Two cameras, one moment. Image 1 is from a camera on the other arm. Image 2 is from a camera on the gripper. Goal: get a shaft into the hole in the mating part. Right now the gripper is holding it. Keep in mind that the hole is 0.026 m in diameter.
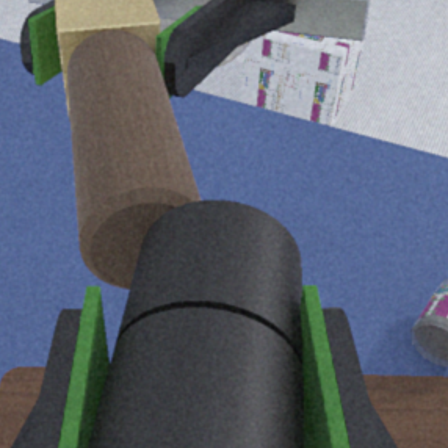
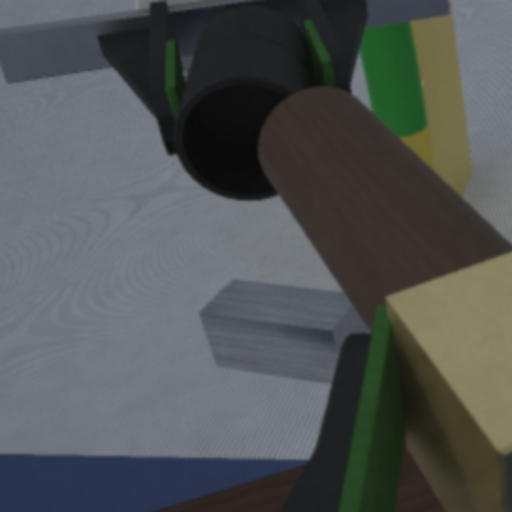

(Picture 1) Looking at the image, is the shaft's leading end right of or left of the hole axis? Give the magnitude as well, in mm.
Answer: Left, 14.0 mm

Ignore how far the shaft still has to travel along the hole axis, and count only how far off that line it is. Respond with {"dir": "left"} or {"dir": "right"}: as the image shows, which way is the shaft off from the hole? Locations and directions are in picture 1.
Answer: {"dir": "left"}

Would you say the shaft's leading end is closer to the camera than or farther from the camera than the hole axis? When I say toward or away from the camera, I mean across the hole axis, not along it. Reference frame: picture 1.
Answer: Farther

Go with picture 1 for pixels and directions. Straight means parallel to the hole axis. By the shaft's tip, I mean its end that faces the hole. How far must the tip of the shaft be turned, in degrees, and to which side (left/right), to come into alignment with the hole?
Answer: 16.2 degrees, left

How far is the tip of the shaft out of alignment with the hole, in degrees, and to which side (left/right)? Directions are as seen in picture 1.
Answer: 16.2 degrees, right

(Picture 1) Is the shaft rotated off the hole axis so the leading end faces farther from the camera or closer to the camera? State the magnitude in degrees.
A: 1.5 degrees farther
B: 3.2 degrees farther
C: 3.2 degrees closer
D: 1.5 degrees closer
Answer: C

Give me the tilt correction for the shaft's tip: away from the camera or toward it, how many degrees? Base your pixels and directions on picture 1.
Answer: Away from the camera, 3.2°

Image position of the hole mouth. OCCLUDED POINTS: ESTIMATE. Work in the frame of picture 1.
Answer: (220, 263)

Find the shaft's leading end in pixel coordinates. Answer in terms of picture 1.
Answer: (146, 248)

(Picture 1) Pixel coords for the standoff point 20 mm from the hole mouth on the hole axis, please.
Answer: (228, 198)

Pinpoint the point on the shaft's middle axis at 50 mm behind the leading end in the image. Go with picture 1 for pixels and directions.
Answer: (122, 119)

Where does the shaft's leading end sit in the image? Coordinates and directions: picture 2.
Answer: (315, 140)

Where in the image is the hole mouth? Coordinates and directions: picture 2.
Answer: (247, 141)

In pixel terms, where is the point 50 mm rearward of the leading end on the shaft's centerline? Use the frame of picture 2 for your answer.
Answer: (410, 252)

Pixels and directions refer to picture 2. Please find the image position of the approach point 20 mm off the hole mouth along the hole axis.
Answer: (243, 185)

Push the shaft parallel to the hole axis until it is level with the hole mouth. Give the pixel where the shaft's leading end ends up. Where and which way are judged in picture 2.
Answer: (315, 133)

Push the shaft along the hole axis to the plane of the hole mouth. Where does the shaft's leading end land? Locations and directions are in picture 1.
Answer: (143, 259)
